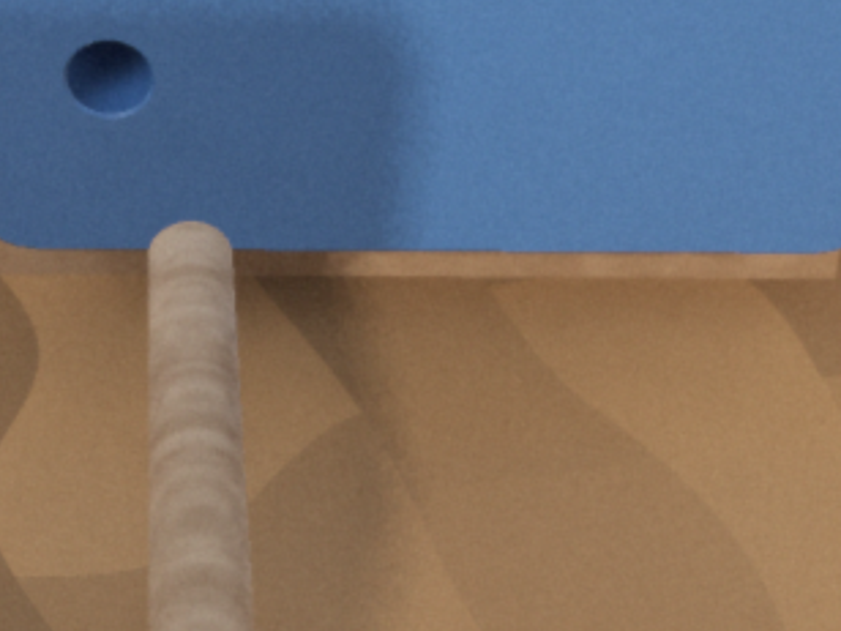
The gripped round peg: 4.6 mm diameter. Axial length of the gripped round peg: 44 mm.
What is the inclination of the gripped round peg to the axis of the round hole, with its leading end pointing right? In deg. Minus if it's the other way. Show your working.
Leading end at (190, 255)
20 mm back along its center line: (198, 531)
If it were straight, that would be at (171, 532)
The difference has a component of 26.6 px right
At about 21.79 px/mm, that's 26.6 / 21.79 = 1.2 mm
Its rear end leans asin(1.2 / 20) = 3° that way, so its leading end points left
=> -3

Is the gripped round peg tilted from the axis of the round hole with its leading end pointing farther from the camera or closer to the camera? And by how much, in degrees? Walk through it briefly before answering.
If it were straight, the gripped round peg would be seen about 38° from end-on
It's seen about 38° from end-on
Its rear end leans 38 - 38 = 0°
=> 0 deg

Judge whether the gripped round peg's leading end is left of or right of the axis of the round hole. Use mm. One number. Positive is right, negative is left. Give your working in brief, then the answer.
Leading end at (190, 255), round hole at (109, 79)
Gap along the axis ≈ 16.1 mm
Pushed straight in, it lands at (201, 90)
Its miss has a component of 92.7 px right
Scale that way ≈ 16.26 px/mm
Offset = 92.7 / 16.26 = 5.7 mm
=> 5.7

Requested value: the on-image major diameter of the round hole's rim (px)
86

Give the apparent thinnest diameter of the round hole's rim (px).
72

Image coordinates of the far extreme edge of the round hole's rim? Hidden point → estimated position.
(105, 115)

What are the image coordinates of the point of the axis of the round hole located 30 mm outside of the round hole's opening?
(61, 424)
